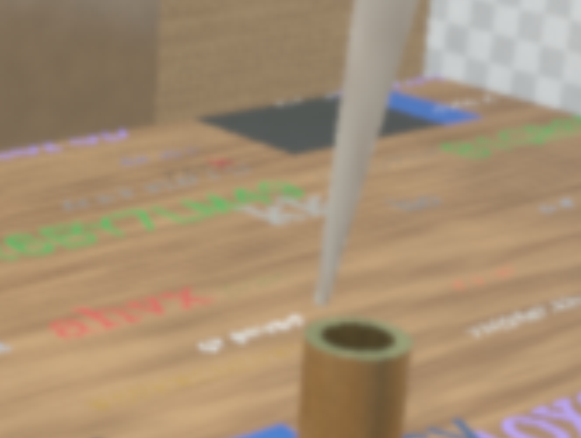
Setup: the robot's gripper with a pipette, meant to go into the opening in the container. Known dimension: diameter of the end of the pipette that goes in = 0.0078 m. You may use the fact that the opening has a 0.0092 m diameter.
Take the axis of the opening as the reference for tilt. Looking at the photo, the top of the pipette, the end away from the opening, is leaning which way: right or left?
right
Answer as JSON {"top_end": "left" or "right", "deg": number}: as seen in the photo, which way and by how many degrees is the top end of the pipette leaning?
{"top_end": "right", "deg": 7}
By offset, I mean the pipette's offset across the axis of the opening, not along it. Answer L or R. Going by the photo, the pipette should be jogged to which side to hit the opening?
R
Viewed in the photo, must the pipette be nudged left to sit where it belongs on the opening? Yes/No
No
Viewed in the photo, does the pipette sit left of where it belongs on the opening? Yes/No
Yes
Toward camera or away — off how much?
6.0 mm toward the camera.
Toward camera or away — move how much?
6.0 mm away from the camera.
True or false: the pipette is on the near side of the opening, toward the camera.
True
